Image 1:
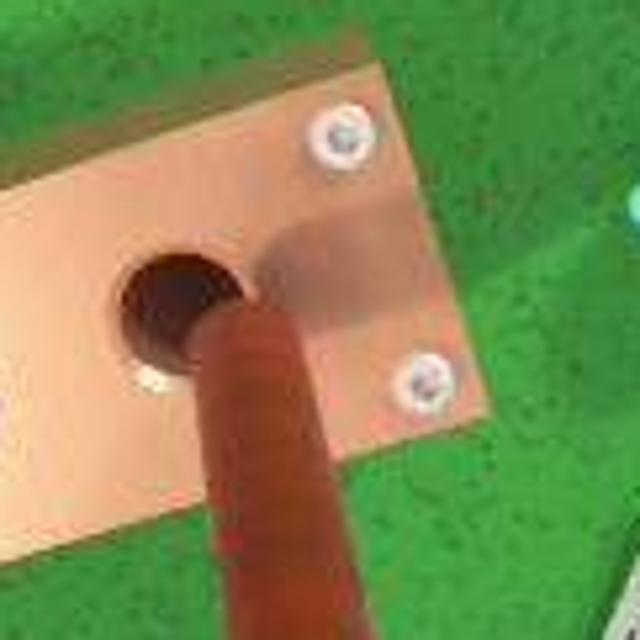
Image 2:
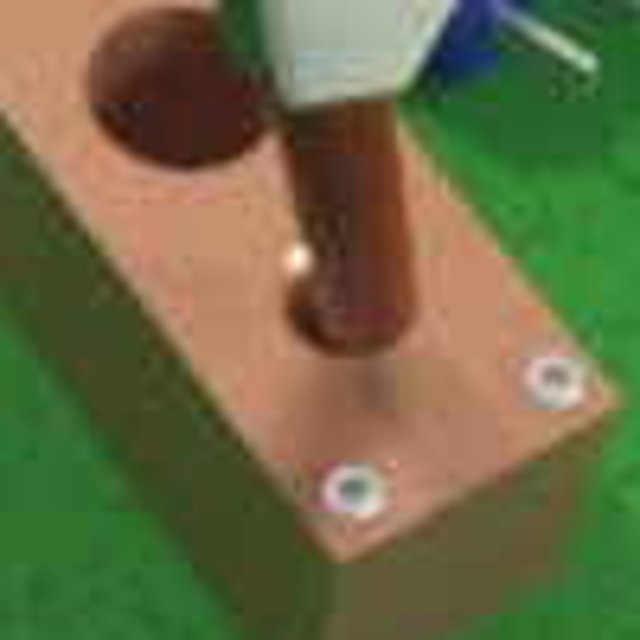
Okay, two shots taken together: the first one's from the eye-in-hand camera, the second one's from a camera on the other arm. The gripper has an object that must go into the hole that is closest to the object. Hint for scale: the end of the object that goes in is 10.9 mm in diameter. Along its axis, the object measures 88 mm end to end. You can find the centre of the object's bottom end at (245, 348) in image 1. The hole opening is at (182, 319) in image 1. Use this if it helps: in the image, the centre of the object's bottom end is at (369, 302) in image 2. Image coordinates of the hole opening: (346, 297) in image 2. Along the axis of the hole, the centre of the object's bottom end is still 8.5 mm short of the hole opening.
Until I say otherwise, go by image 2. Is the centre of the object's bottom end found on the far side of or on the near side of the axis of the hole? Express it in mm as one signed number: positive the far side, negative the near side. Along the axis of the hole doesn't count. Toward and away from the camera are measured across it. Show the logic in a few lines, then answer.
Image 2: leading end at (369, 302), hole at (346, 297)
Image 1: leading end at (245, 348), hole at (182, 319)
Let g be the gap along the axis, d the offset away from image 2's camera, and s the offset to the right in image 2
s ≈ 2.5 mm
In image 2 it looks -0.1 mm out along the axis: 0.56 g + 0.83 d - 0.01 s = -0.1
In image 1 it looks 6.3 mm across the axis (right is positive): -0.98 d + 0.21 s = 6.3
Solving: g = 8.6 mm, d = -5.9 mm
So: -5.9

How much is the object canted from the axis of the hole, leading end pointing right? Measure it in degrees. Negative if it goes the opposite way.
9

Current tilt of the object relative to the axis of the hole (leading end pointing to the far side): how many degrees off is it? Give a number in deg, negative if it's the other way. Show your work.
Leading end at (369, 302)
30 mm back along its center line: (344, 175)
If it were straight, that would be at (405, 123)
The difference has a component of 55.8 px to the near side
At about 8.82 px/mm, that's 55.8 / 8.82 = 6.3 mm
Its back end leans asin(6.3 / 30) = 12° that way, so its leading end points to the far side
So: 12

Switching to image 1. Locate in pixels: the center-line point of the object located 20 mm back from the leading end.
(268, 473)

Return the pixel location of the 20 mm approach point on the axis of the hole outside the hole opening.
(168, 385)

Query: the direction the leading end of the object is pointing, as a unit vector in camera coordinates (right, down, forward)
[-0.03, -0.62, 0.79]

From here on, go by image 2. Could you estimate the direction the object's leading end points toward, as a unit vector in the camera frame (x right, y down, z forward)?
[0.13, 0.18, 0.97]

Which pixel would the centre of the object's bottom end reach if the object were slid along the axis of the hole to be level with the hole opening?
(359, 347)

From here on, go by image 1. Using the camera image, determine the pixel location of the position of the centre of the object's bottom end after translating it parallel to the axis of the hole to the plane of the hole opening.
(247, 322)

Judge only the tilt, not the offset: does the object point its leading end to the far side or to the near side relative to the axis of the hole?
Near side

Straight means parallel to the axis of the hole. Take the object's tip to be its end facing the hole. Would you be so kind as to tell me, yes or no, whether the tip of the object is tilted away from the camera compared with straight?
No
